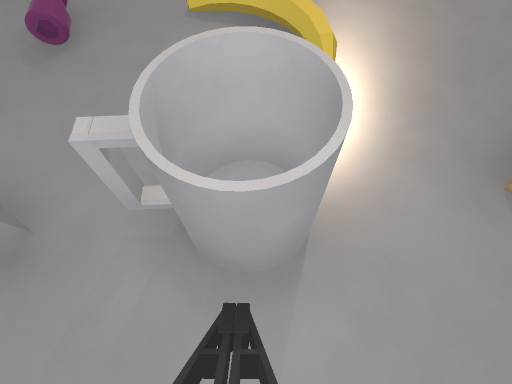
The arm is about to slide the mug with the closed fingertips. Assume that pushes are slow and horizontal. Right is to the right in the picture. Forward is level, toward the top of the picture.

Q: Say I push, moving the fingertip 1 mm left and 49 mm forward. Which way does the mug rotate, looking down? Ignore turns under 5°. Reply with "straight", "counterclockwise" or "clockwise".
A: straight
